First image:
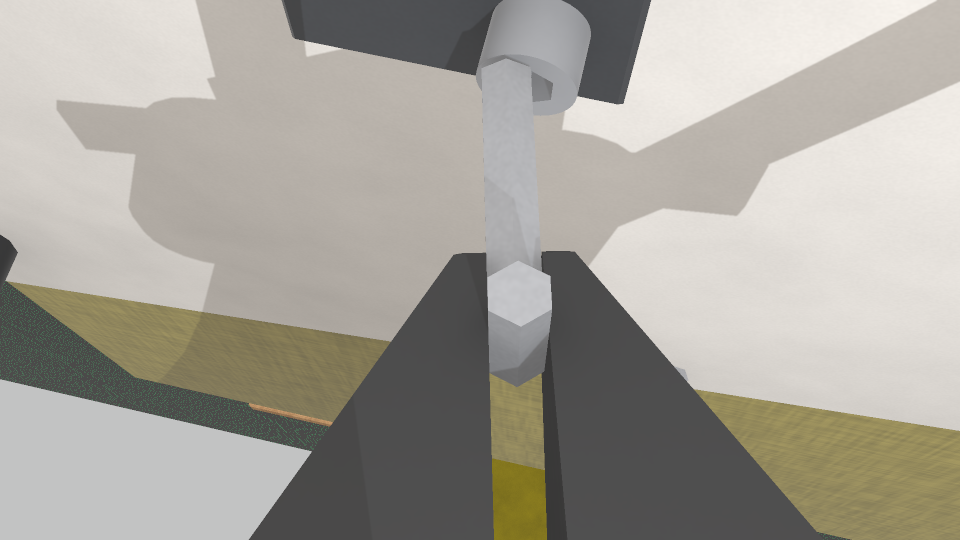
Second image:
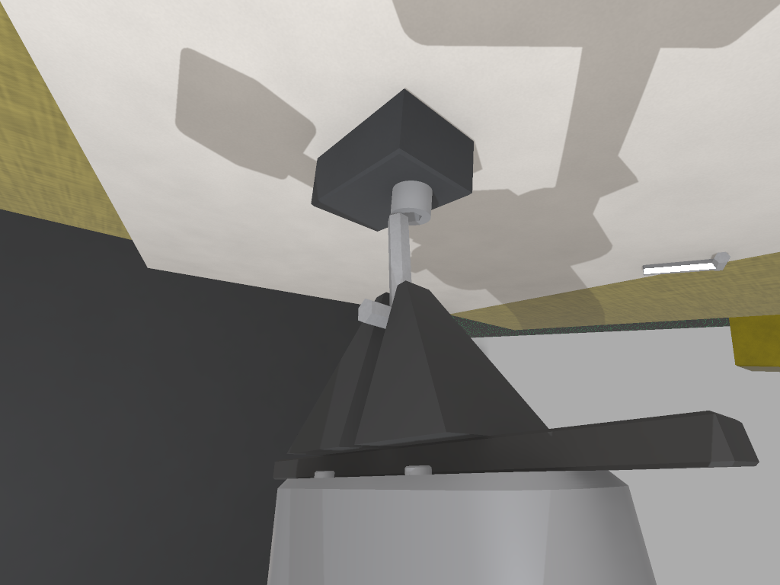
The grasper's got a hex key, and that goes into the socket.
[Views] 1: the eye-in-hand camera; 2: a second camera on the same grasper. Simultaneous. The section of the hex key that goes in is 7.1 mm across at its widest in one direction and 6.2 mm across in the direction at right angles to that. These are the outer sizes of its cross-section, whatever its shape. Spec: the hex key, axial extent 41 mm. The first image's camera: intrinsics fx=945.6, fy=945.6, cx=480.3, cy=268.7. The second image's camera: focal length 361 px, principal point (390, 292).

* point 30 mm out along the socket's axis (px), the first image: (472, 295)
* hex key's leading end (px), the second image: (397, 218)
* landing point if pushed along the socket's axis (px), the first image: (507, 68)
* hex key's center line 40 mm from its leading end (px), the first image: (517, 368)
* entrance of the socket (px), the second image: (410, 217)
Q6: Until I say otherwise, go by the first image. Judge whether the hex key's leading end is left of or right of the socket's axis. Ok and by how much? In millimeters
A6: left, 2.9 mm
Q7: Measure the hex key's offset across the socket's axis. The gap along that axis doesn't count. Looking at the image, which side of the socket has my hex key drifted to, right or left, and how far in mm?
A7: Left, 2.9 mm
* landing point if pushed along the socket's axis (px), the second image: (398, 215)
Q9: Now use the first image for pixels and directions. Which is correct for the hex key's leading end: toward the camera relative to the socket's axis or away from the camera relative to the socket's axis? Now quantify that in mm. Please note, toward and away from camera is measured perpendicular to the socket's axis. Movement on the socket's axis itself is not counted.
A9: toward, 3.0 mm
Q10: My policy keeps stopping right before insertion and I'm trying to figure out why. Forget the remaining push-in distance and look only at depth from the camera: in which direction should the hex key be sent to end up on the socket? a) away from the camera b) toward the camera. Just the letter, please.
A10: a
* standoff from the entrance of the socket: 0.9 mm
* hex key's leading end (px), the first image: (505, 74)
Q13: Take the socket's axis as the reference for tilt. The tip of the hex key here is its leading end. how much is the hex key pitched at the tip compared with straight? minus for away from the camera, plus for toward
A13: -7°
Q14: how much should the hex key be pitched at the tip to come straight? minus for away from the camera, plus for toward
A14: +7°
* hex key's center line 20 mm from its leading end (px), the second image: (399, 270)
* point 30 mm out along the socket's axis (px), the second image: (404, 304)
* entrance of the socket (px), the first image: (526, 86)
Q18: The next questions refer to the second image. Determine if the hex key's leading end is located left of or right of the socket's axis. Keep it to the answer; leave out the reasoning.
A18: left
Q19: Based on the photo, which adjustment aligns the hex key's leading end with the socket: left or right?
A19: right
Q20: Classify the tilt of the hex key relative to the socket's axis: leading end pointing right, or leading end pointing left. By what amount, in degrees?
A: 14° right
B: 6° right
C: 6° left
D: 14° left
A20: C
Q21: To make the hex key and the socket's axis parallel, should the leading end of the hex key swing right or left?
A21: right
